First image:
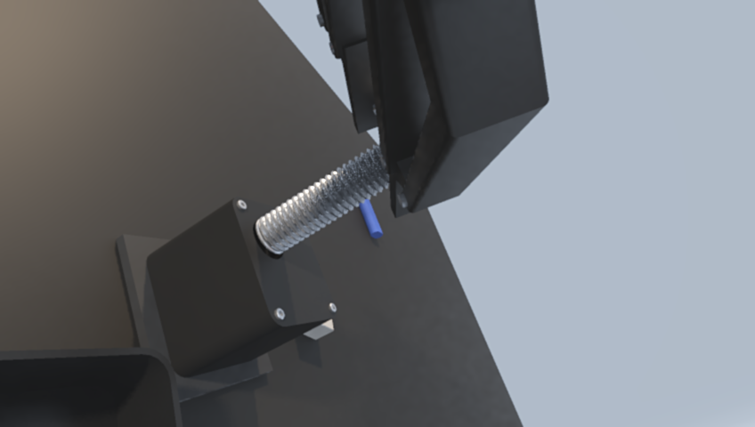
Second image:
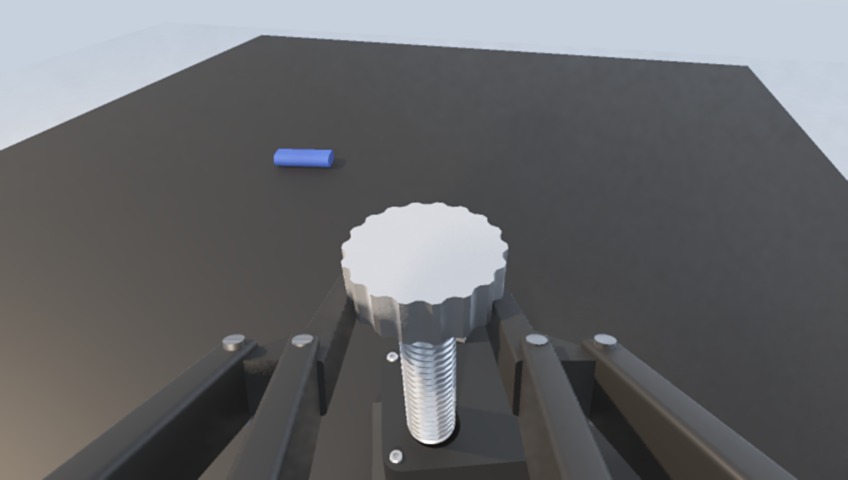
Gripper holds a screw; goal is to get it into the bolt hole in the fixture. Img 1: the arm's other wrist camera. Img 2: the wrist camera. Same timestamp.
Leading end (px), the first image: (269, 236)
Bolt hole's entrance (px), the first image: (268, 239)
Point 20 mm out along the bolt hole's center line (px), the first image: (301, 219)
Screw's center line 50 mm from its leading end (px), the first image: (354, 183)
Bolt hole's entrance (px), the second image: (434, 423)
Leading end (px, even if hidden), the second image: (431, 422)
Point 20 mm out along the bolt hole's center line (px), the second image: (434, 395)
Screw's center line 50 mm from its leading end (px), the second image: (427, 340)
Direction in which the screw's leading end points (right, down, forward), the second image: [0.04, 0.80, 0.60]
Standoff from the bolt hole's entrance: 0.0004 m
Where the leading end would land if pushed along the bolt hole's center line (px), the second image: (431, 422)
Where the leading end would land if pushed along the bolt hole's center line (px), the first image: (268, 237)
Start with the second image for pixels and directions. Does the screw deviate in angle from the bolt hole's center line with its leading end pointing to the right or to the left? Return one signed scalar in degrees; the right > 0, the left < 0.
1
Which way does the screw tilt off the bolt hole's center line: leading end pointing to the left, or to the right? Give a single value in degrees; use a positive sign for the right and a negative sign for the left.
1
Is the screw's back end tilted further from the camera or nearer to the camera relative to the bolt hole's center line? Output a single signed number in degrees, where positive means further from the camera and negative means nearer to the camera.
1
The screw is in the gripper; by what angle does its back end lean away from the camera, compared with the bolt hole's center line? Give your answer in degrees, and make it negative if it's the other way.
1
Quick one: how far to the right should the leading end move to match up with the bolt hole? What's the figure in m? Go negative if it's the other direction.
0.0014
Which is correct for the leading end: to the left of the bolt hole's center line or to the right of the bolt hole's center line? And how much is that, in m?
Left, 0.0014 m
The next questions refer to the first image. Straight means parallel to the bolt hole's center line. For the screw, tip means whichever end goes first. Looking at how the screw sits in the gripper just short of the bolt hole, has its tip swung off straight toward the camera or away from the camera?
Its tip has swung 2° toward the camera.
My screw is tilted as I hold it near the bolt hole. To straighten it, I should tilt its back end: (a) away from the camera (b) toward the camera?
b
